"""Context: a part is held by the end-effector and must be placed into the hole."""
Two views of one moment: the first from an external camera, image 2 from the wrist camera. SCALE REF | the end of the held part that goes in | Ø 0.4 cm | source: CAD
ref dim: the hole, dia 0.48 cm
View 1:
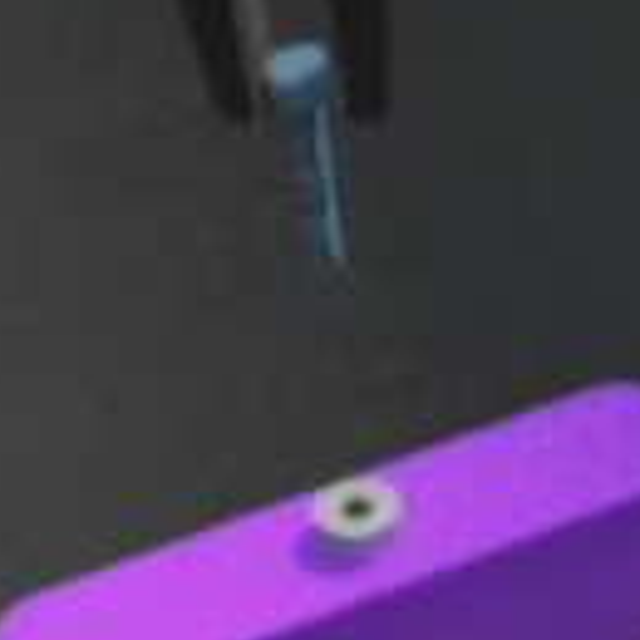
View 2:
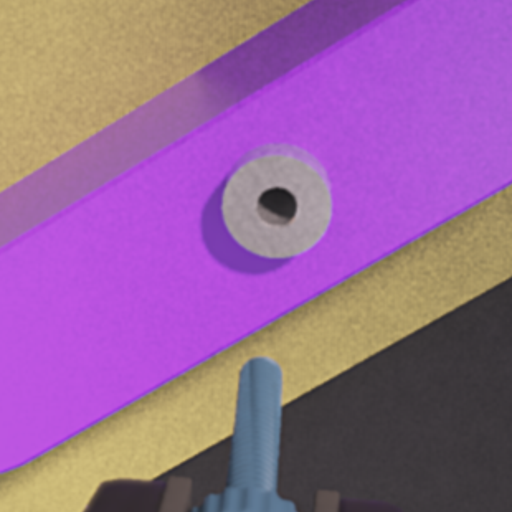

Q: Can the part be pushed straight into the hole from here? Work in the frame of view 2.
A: Yes. It's lined up and straight, so slide it straight in.
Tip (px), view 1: (325,260)
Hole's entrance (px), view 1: (356,507)
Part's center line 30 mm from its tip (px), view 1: (302,76)
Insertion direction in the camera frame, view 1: [0.09, 0.72, 0.69]
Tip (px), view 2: (261,374)
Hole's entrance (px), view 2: (277,207)
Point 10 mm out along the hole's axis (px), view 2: (274,238)
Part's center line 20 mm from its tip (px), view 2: (251,486)
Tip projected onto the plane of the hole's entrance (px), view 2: (276,206)
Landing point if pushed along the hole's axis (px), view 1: (356,506)
